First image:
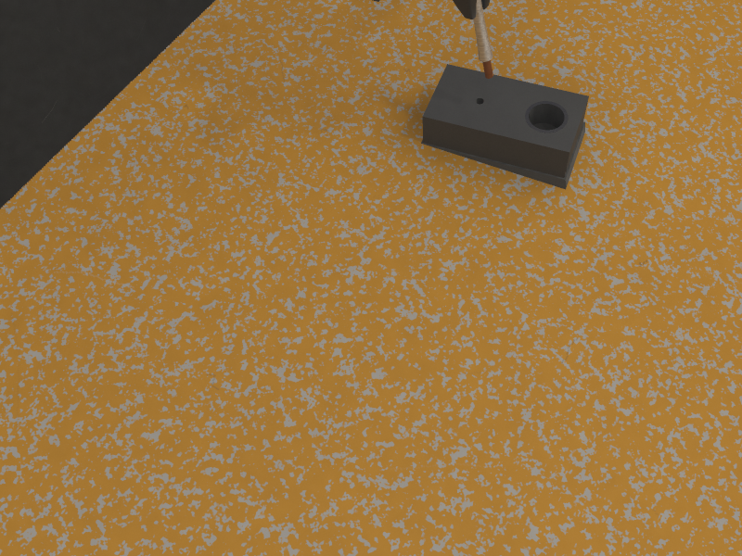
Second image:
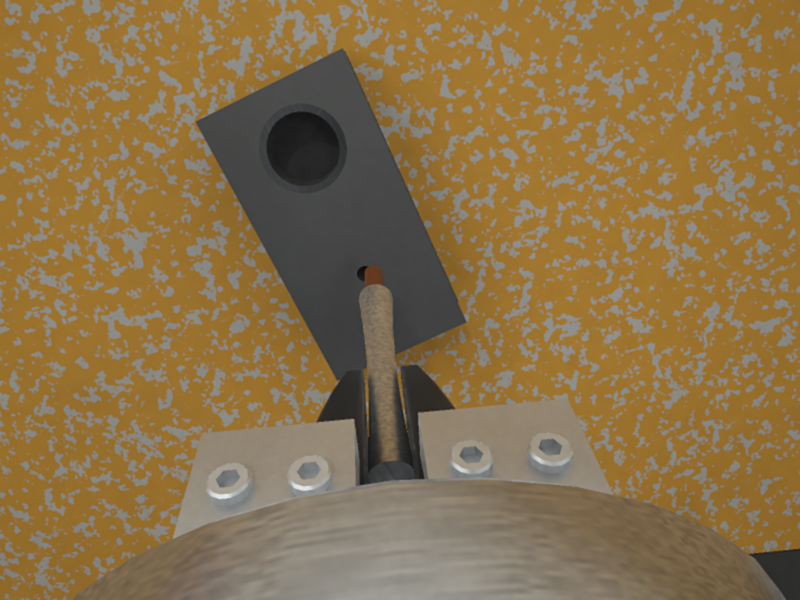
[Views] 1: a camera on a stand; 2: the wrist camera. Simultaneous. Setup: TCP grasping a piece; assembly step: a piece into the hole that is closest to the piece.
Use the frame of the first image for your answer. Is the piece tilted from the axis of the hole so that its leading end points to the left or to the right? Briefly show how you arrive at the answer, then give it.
Leading end at (489,76)
30 mm back along its center line: (479,21)
If it were straight, that would be at (493,26)
The difference has a component of 14.3 px to the left
At about 2.26 px/mm, that's 14.3 / 2.26 = 6.3 mm
Its back end leans asin(6.3 / 30) = 12° that way, so its leading end points to the right
Final answer: Right
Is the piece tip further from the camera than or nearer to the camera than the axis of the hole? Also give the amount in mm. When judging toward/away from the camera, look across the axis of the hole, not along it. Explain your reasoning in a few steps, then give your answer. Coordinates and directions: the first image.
The first image: leading end at (489,76), hole at (479,101)
The second image: leading end at (373,272), hole at (365,273)
Let g be the gap along the axis, d the offset away from the first image's camera, and s the offset to the right in the first image
s ≈ 3.8 mm
In the first image it looks 11.7 mm out along the axis: 0.69 g + 0.72 d = 11.7
In the second image it looks 1.8 mm across the axis (right is positive): -0.8 d - 0.59 s = 1.8
Solving: g = 22.2 mm, d = -5.1 mm
Final answer: Nearer, 5.1 mm
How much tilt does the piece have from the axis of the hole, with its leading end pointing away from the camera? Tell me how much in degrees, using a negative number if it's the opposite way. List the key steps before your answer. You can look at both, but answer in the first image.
If it were straight, the piece would be seen about 45° from end-on
It's seen about 55° from end-on
Its back end leans 55 - 45 = 10° further from the camera, so its leading end points nearer to the camera
Final answer: -10
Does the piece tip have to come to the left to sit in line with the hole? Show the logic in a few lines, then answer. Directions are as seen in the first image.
Leading end at (489,76), hole at (479,101)
Gap along the axis ≈ 22.1 mm
Pushed straight in, it lands at (486,108)
Its miss has a component of 7.6 px to the right
Scale that way ≈ 2.02 px/mm
Offset = 7.6 / 2.02 = 3.8 mm
Final answer: Yes
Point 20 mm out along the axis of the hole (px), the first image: (481,71)
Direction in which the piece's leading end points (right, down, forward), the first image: [0.25, 0.66, 0.71]
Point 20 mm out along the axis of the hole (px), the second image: (366,296)
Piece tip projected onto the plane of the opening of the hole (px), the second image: (370,250)
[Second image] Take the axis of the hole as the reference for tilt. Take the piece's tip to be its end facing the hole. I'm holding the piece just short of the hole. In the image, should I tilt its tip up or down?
Down
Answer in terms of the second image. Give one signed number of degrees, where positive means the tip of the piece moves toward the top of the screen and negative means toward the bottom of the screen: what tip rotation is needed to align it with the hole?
-15
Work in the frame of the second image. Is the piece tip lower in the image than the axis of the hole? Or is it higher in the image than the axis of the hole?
Higher
